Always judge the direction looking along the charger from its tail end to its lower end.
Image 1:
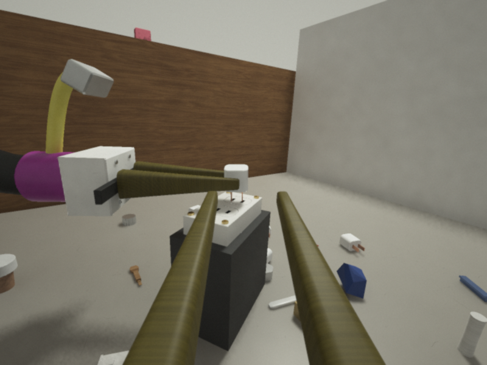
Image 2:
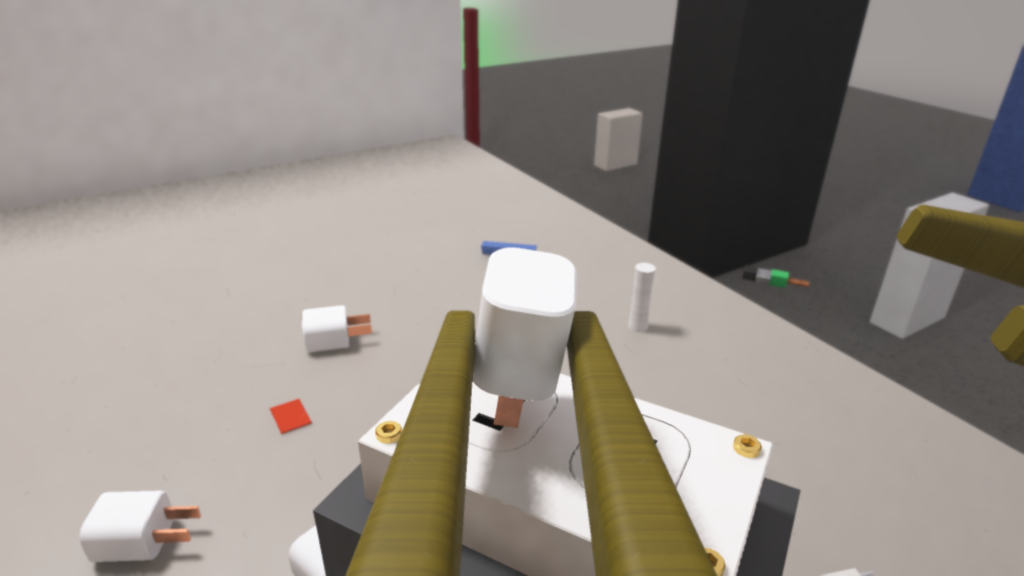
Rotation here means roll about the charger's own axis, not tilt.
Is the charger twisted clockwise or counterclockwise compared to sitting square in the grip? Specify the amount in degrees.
clockwise, 5°

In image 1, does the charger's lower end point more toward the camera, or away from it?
away
